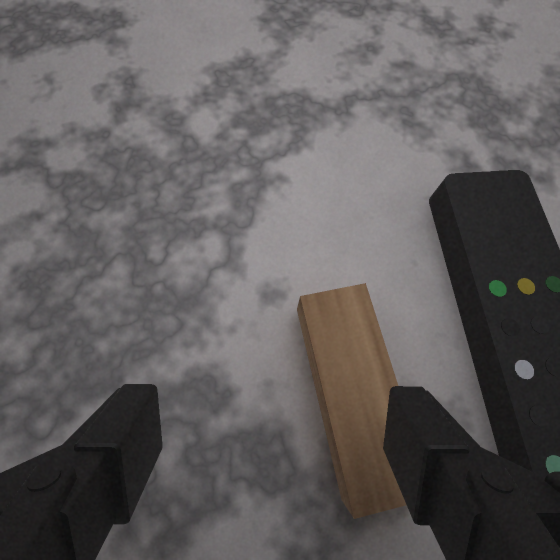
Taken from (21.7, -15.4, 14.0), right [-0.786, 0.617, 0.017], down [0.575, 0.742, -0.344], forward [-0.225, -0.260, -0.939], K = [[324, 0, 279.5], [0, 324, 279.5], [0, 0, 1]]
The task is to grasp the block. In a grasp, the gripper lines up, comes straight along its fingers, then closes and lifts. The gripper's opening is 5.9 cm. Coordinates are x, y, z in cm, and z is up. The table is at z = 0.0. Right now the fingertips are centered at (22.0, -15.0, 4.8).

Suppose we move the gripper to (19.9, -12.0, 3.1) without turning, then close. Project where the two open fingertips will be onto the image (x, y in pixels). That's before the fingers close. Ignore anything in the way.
(293, 449) and (487, 450)

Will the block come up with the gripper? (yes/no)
no

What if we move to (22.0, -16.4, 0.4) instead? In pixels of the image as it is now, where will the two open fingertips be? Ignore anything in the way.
(178, 381) and (325, 382)

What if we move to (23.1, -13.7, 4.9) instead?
(147, 494) and (393, 495)

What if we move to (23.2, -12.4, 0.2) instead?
(212, 492) and (374, 493)

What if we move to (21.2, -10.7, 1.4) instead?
(282, 505) and (460, 506)
